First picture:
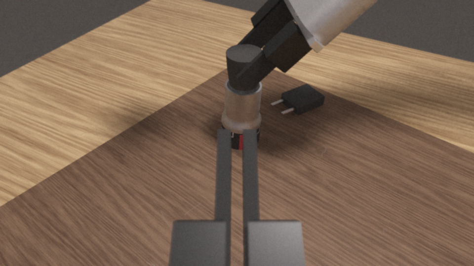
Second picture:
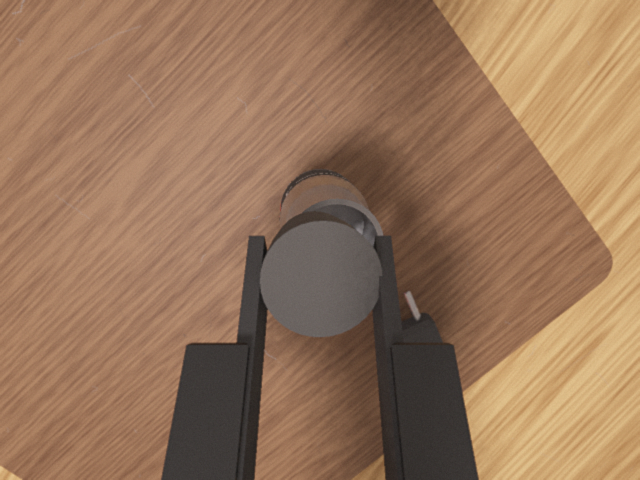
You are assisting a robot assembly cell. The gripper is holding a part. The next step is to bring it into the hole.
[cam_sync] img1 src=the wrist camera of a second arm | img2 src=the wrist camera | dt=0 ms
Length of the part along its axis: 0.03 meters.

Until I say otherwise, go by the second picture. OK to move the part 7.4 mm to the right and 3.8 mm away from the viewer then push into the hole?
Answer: Yes. It's already straight, so go ahead.
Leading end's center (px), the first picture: (244, 82)
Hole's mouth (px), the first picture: (243, 84)
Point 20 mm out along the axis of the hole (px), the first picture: (244, 65)
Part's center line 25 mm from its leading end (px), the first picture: (244, 57)
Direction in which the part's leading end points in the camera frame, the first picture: [0.00, 0.75, 0.66]
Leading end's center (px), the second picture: (313, 250)
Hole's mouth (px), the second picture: (335, 247)
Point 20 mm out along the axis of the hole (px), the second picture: (343, 266)
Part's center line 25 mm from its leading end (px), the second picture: (320, 275)
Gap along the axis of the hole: 7.8 mm
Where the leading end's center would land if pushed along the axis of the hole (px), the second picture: (312, 244)
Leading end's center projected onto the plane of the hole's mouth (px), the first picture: (243, 89)
